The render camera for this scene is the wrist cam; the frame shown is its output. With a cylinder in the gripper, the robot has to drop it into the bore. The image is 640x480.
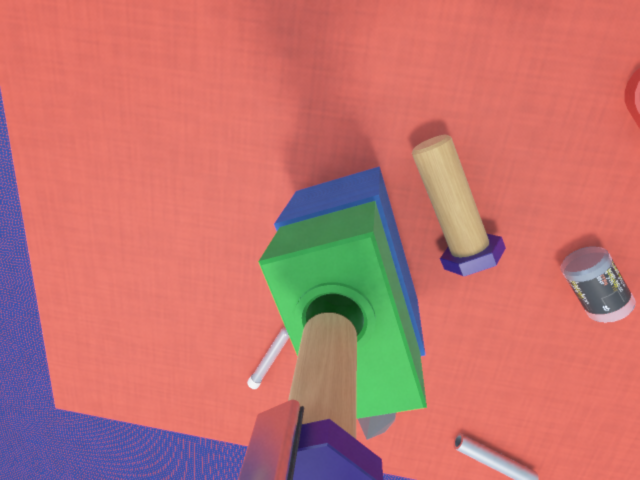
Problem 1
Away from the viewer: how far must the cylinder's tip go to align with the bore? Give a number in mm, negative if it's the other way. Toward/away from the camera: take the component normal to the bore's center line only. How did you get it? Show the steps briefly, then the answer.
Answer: Tip at (329, 334), bore at (334, 321)
Gap along the axis ≈ 5.7 mm
Pushed straight in, it lands at (331, 327)
Its miss has a component of 7.0 px away from the viewer
Scale that way ≈ 1.69 px/mm
Offset = 7.0 / 1.69 = 4.1 mm
Answer: -4.1
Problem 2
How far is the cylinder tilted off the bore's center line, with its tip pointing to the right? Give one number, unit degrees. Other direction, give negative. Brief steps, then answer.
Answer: Tip at (329, 334)
50 mm back along its center line: (322, 406)
If it were straight, that would be at (315, 409)
The difference has a component of 6.3 px to the right
At about 2.62 px/mm, that's 6.3 / 2.62 = 2.4 mm
Its tail end leans asin(2.4 / 50) = 3° that way, so its tip points to the left
Answer: -3
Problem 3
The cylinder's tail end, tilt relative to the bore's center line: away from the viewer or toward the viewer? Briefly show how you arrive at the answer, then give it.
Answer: Tip at (329, 334)
50 mm back along its center line: (322, 406)
If it were straight, that would be at (315, 409)
The difference has a component of 4.5 px toward the viewer
At about 2.0 px/mm, that's 4.5 / 2.0 = 2.2 mm
Its tail end leans asin(2.2 / 50) = 3° that way, so its tip points away from the viewer
Answer: Toward
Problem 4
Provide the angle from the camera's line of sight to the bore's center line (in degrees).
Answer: 33
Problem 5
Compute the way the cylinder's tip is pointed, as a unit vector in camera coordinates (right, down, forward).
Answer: [0.08, -0.35, 0.93]
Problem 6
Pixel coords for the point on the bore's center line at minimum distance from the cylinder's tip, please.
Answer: (333, 327)
